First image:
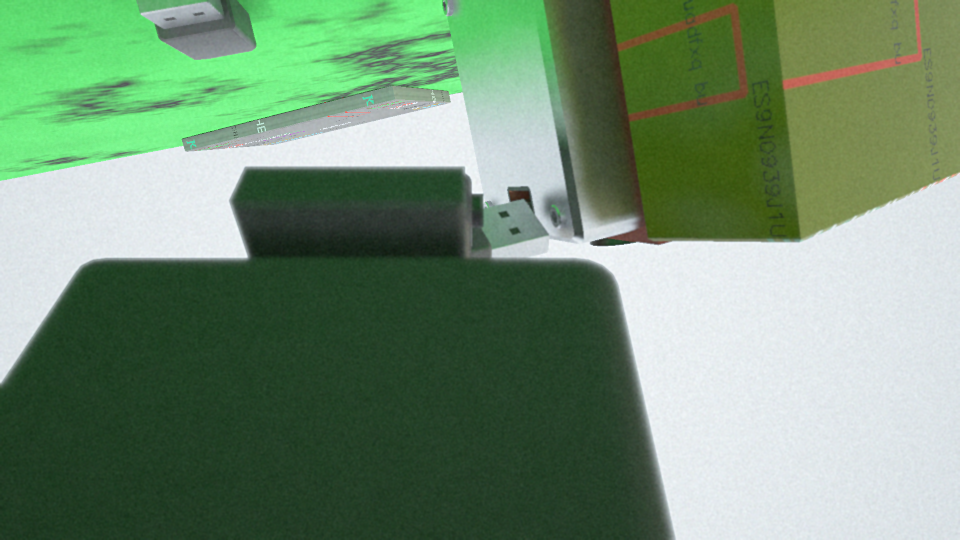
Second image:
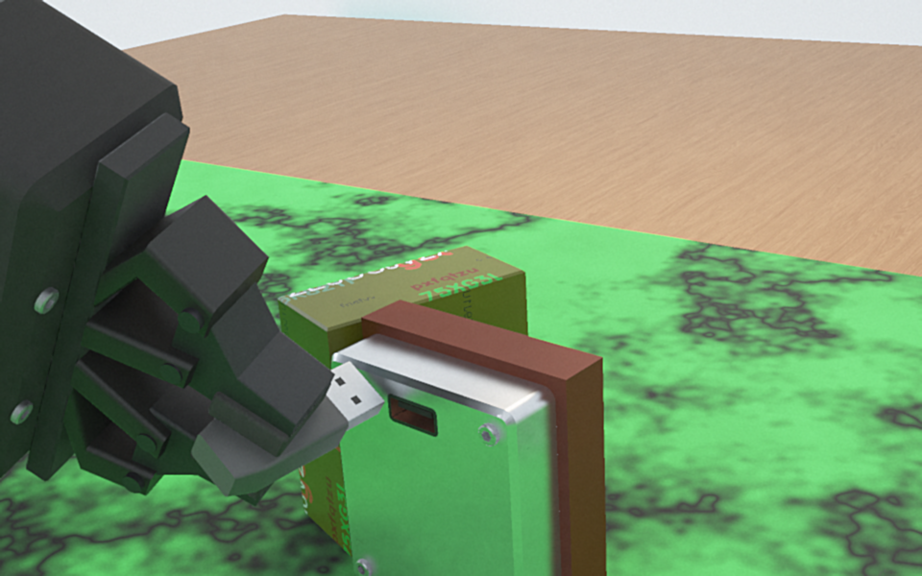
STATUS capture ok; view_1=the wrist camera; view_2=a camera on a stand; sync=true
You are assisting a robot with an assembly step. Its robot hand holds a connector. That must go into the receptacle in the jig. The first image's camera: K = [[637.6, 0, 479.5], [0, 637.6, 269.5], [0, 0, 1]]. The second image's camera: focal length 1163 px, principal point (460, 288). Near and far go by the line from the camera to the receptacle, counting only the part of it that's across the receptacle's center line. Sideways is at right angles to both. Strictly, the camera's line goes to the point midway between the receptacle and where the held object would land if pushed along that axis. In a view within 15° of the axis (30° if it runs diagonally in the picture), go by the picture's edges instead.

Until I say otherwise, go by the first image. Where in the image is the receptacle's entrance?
(520, 201)
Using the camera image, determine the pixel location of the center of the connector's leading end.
(536, 225)
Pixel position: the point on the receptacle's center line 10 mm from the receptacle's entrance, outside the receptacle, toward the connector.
(476, 212)
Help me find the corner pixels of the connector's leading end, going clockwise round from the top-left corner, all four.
(524, 198), (550, 234), (548, 253), (523, 216)
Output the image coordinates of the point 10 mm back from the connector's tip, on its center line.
(488, 236)
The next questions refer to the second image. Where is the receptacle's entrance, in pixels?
(412, 415)
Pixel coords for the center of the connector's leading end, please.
(364, 387)
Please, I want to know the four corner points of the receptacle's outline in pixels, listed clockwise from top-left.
(390, 397), (433, 412), (435, 433), (392, 417)
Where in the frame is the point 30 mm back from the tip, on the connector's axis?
(253, 444)
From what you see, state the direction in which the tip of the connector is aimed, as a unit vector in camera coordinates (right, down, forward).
[0.66, -0.31, 0.69]
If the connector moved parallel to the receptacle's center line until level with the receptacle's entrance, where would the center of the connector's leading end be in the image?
(371, 383)
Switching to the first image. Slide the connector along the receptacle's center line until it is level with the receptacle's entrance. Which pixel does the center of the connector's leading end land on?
(545, 222)
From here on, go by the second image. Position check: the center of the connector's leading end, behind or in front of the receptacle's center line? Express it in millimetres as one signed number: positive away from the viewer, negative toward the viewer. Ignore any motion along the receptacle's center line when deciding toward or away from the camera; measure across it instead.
7.3
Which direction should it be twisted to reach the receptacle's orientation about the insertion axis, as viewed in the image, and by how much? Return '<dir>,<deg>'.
counterclockwise,34.6
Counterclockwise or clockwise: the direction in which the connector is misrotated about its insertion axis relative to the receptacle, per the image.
clockwise
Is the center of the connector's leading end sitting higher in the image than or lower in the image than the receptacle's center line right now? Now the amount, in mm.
Higher, 9.9 mm
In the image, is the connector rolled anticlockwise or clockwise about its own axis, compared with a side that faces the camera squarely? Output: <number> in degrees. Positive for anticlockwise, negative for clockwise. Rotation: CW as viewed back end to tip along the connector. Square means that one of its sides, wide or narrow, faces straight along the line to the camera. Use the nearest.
22.4
